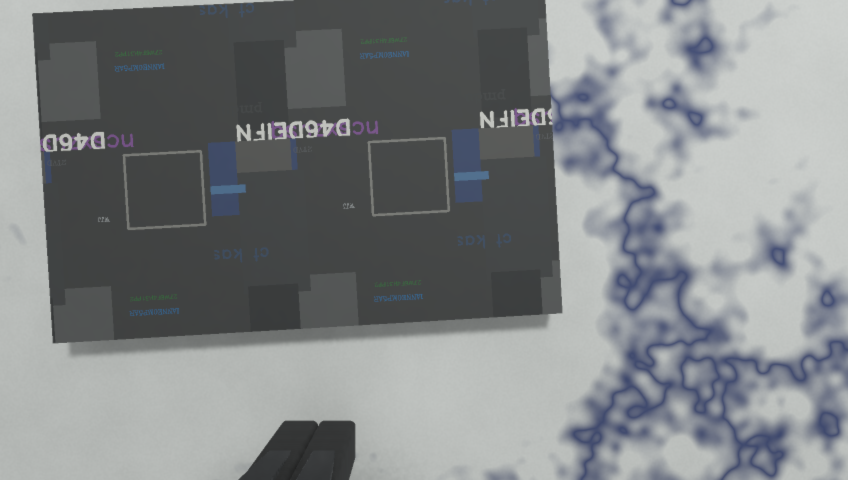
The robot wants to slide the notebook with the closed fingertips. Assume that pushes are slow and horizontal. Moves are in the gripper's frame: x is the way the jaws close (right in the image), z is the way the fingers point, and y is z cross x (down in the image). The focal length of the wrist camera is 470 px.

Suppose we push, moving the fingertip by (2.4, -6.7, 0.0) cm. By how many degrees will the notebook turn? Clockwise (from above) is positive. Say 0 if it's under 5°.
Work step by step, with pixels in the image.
The push goes from (318, 440) to (400, 218).
In the image, it goes mostly up.
The center of mass is at (305, 168).
The push's line passes right of the center of mass.
Pushing up, right of the center of mass, turns it counterclockwise.
Answer: -19
